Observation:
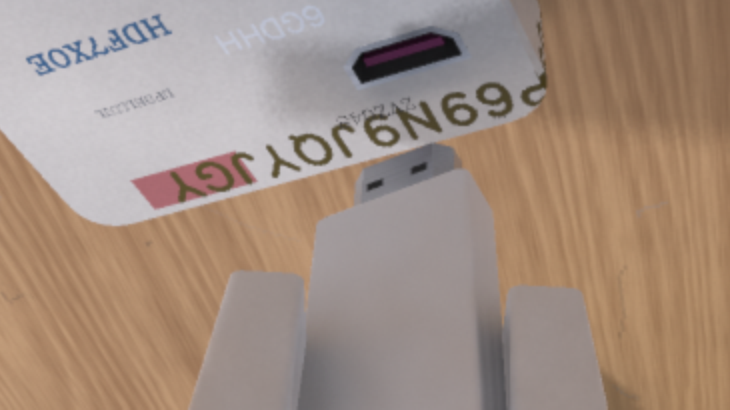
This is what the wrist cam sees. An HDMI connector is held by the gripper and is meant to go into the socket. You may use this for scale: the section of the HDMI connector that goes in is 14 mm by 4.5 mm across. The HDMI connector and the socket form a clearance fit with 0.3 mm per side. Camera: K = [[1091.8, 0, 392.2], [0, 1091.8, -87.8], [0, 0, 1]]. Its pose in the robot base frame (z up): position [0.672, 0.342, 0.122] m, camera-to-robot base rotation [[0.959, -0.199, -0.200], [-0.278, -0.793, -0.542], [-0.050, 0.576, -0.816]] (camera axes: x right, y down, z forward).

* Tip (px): (405, 166)
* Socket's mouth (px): (403, 55)
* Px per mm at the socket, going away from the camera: 5.6
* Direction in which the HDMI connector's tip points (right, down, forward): [0.02, -0.46, 0.89]
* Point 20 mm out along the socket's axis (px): (396, 172)
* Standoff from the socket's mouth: 11.0 mm
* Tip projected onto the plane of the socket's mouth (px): (408, 105)
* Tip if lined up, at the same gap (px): (399, 116)
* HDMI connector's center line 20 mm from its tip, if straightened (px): (398, 301)

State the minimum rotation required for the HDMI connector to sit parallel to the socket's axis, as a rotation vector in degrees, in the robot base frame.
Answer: [7, -4, 0]

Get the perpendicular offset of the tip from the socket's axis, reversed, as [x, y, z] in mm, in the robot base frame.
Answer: [1.8, 8.9, 0.0]

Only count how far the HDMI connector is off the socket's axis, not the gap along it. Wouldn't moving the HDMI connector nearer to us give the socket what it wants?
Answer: Yes

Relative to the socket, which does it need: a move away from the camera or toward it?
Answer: toward

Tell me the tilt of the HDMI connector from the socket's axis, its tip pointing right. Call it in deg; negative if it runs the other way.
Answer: -1.2

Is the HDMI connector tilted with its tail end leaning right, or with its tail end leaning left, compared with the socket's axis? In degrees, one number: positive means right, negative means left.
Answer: 1.2

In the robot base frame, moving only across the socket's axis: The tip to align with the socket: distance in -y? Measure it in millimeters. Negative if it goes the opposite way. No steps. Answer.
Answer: -8.9

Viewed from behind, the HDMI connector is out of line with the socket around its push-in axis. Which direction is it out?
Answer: Counterclockwise

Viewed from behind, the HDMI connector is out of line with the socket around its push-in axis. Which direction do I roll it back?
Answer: Clockwise

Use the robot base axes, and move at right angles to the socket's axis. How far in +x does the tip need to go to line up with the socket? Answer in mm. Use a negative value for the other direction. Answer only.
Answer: 1.8

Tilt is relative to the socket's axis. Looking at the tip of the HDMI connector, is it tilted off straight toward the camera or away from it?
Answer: Away
